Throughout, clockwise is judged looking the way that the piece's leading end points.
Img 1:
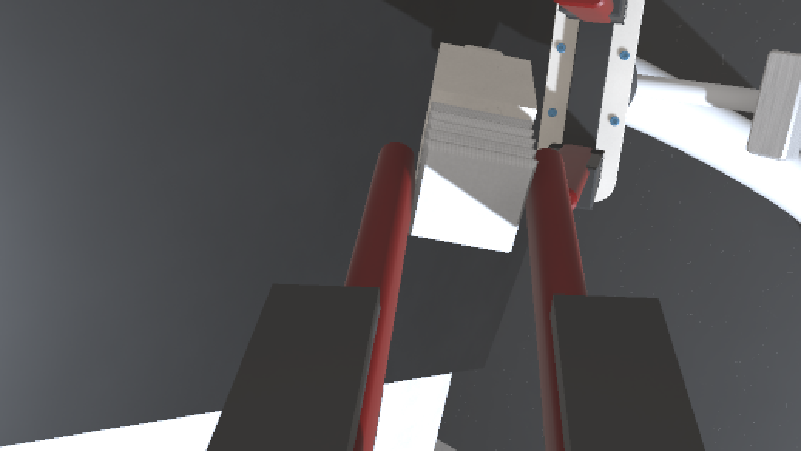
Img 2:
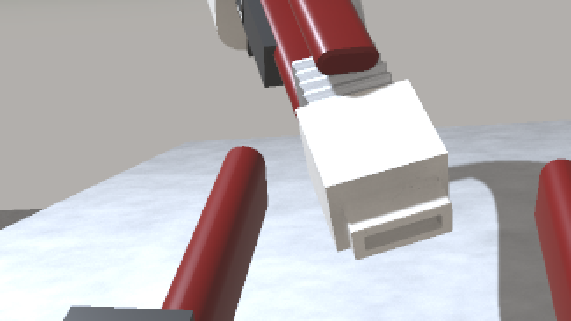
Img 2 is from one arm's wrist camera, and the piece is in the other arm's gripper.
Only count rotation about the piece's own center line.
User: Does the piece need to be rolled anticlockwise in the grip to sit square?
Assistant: yes
